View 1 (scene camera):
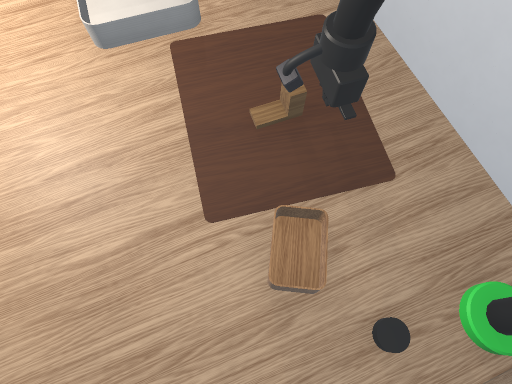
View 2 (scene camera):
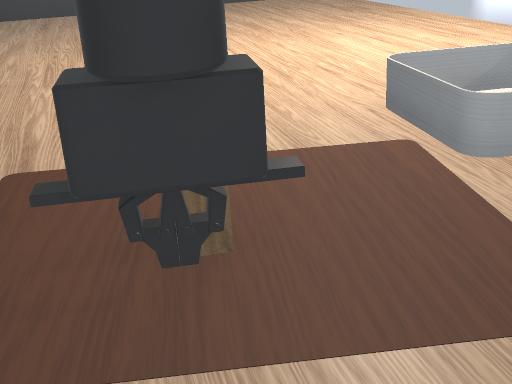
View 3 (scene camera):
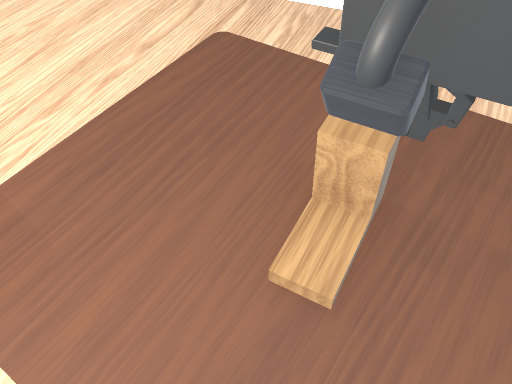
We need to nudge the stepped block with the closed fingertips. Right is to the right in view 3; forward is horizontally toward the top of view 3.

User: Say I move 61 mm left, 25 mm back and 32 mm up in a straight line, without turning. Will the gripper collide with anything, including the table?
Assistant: Yes.
